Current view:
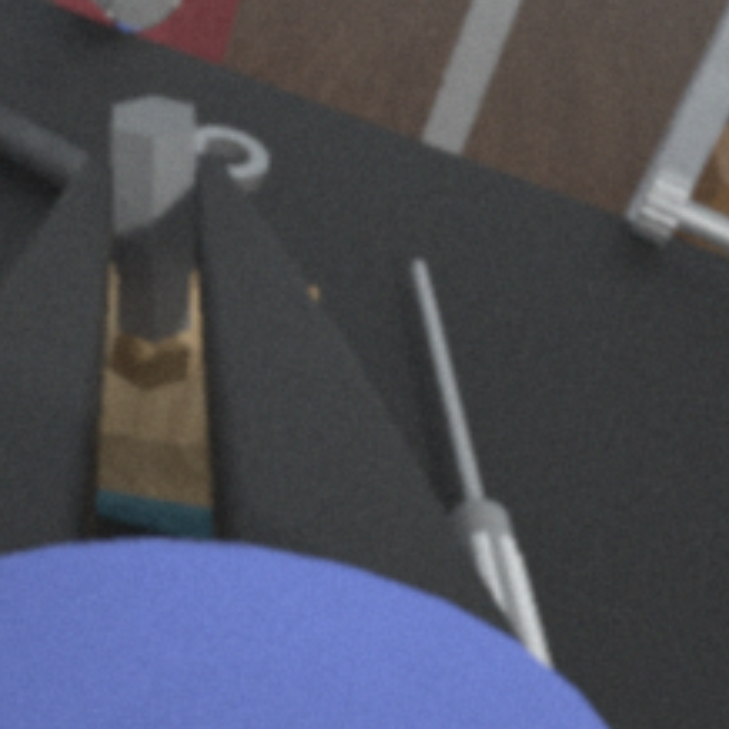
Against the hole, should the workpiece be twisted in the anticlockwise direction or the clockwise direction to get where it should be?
clockwise

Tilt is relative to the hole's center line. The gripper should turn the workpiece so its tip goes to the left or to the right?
So the tip goes to the left.

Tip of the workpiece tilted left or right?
Right

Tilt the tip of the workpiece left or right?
Left

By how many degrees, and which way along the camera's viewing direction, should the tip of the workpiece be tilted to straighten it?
4° away from the camera

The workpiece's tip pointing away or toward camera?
toward

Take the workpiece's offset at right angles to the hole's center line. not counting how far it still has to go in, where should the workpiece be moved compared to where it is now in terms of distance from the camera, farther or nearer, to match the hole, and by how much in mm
nearer, 5.3 mm

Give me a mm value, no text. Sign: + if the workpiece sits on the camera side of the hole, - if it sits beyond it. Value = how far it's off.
-5.3

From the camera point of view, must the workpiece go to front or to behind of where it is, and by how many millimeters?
To front, 5.3 mm
